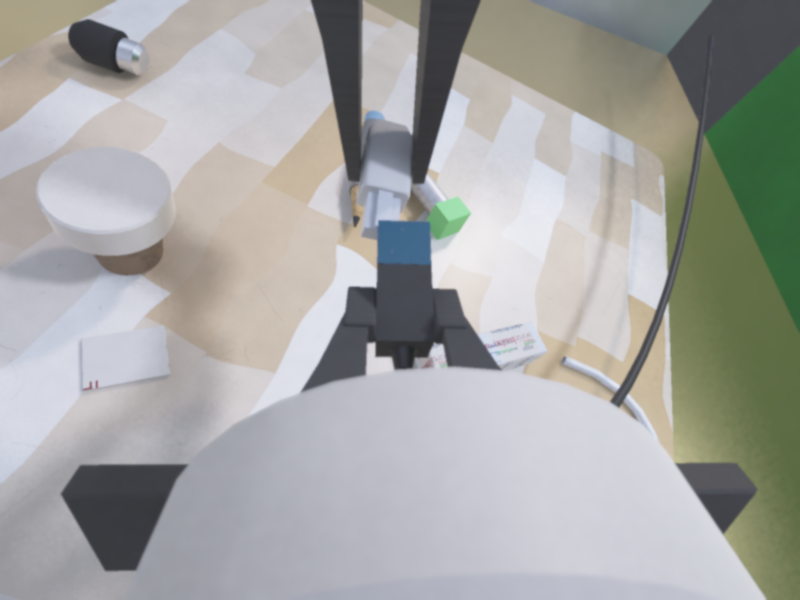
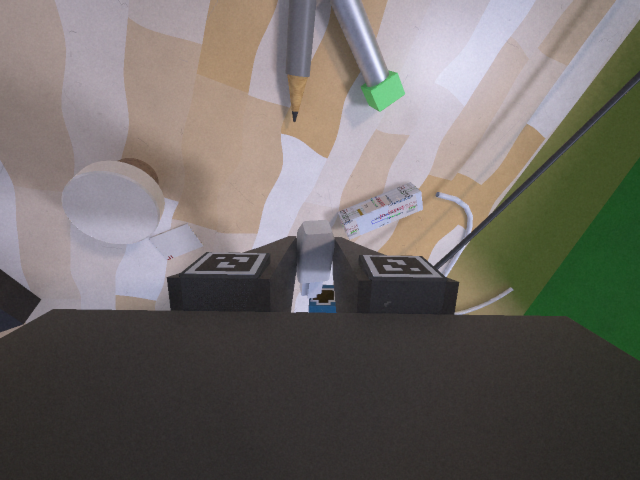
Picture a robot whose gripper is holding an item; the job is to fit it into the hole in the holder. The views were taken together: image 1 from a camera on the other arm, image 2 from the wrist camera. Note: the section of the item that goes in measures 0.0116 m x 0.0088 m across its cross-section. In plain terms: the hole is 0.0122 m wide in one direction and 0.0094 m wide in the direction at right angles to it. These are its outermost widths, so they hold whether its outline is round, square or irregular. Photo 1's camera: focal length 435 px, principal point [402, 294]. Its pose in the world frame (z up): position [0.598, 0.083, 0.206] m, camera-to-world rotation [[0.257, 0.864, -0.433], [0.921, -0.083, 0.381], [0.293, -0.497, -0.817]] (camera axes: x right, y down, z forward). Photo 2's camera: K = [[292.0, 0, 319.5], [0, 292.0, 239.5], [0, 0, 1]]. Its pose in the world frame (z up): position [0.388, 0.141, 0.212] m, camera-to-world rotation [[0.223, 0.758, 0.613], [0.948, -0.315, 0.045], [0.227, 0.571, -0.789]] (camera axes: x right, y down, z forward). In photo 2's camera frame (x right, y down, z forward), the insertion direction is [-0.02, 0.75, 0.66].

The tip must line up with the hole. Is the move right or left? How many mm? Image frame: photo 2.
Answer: 7.8 mm right

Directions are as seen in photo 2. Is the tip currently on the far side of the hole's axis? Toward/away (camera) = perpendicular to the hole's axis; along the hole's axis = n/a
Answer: Yes

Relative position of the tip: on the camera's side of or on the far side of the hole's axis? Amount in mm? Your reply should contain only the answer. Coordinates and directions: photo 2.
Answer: 2.4 mm to the far side
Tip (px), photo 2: [310, 290]
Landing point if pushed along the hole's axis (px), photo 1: [379, 237]

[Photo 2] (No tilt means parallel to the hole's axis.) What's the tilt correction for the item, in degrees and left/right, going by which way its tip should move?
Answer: 4° right

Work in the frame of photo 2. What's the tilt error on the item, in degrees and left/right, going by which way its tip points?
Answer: 4° left
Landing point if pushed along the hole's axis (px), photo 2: [310, 291]
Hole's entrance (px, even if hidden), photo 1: [402, 233]

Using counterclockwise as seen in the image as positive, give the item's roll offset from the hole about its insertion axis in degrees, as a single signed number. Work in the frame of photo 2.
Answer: 12

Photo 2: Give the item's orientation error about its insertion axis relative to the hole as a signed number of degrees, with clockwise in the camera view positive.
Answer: -12°
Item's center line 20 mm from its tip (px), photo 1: [383, 189]
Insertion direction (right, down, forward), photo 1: [0.01, 0.90, -0.43]
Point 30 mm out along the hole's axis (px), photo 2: [325, 258]
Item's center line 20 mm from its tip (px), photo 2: [312, 267]
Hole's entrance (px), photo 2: [323, 295]
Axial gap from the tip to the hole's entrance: 0.5 mm
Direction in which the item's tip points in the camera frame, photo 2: [-0.09, 0.75, 0.66]
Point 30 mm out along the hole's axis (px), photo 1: [401, 164]
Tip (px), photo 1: [379, 235]
